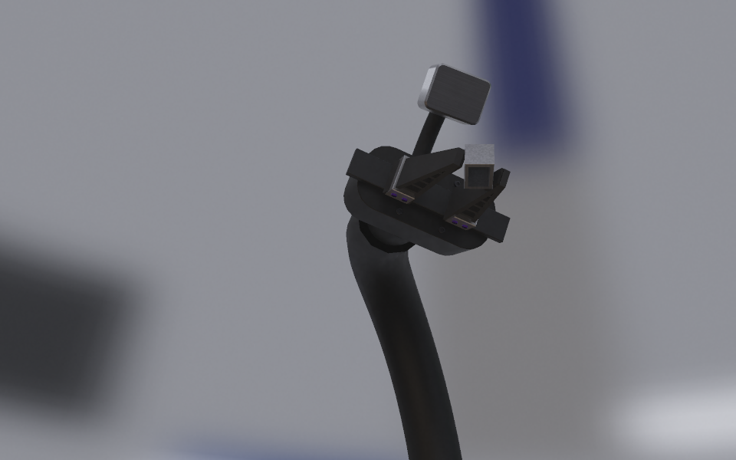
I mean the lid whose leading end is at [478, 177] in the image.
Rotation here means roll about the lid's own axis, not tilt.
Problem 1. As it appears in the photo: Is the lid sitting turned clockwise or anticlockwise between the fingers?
anticlockwise
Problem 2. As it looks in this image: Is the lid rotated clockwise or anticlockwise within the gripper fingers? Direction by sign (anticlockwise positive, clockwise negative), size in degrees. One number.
29
